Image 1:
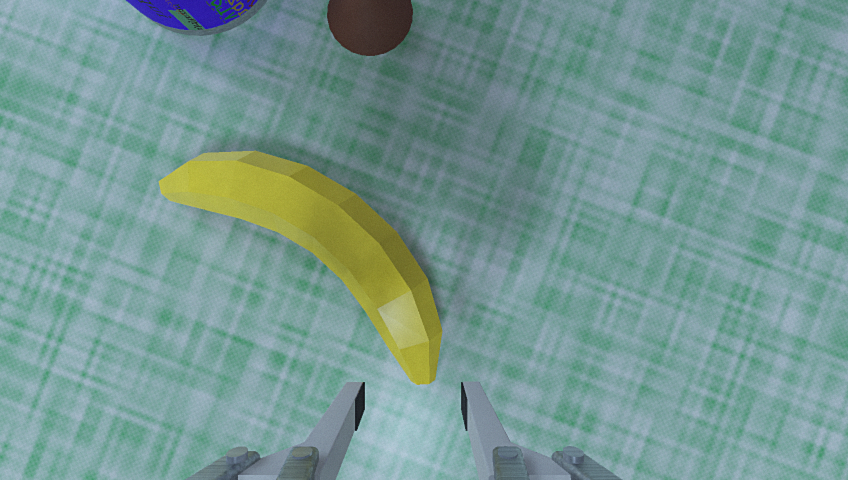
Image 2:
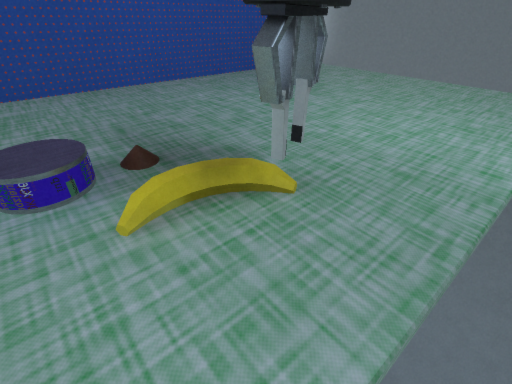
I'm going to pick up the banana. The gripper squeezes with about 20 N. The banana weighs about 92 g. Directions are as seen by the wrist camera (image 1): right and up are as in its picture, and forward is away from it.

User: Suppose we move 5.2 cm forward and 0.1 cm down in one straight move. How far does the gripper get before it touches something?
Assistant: About 4.6 cm

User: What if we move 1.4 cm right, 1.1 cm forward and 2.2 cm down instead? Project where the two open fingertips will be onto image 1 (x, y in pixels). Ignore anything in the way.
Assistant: (403, 439) and (492, 439)

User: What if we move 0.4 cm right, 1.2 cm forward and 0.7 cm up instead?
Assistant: (379, 365) and (467, 365)

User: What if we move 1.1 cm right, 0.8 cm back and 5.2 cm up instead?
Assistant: (391, 259) and (493, 259)

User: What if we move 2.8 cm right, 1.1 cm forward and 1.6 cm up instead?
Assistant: (439, 344) and (528, 344)

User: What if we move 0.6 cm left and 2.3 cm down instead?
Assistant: (349, 456) and (445, 455)

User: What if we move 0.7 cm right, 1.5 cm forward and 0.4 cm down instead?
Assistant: (387, 388) and (474, 388)
